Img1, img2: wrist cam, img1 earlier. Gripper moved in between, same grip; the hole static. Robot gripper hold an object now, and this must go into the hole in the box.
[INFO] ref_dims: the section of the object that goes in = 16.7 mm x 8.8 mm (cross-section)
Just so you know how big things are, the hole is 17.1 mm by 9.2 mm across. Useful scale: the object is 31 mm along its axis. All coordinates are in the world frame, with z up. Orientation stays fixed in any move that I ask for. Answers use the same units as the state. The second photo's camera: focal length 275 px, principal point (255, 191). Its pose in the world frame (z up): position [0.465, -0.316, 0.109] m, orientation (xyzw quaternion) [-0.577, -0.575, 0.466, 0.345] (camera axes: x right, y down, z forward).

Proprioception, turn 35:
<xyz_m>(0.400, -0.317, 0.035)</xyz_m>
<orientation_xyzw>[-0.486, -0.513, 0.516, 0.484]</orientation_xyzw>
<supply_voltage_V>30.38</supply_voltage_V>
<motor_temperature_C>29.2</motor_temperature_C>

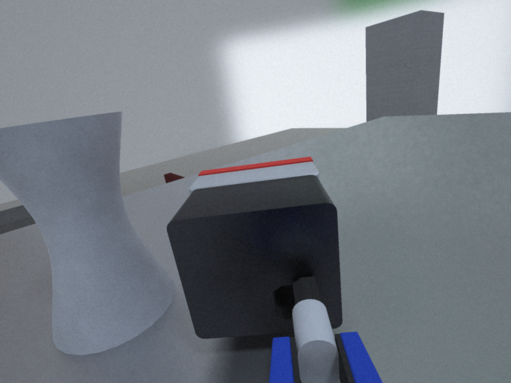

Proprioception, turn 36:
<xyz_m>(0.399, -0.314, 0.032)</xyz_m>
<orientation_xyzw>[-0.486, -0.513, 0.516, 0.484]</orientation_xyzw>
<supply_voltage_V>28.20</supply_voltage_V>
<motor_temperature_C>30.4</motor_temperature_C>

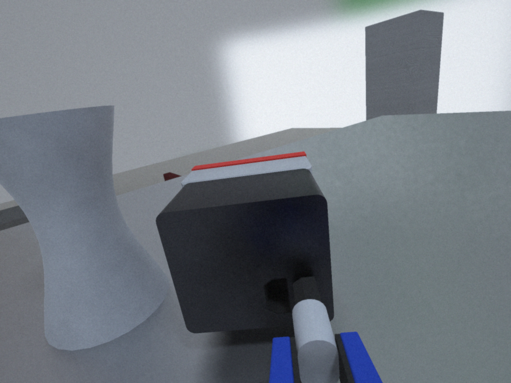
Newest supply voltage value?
28.20 V
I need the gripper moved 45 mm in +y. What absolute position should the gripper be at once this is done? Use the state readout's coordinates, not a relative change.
(0.399, -0.269, 0.032)
